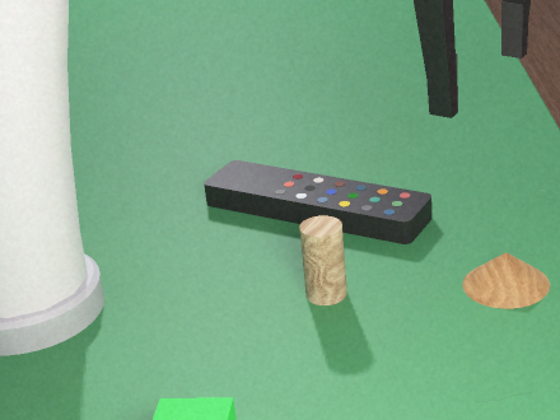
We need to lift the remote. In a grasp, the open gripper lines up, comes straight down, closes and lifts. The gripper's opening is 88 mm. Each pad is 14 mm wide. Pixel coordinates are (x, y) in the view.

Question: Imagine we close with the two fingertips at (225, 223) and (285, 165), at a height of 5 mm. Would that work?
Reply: Yes.
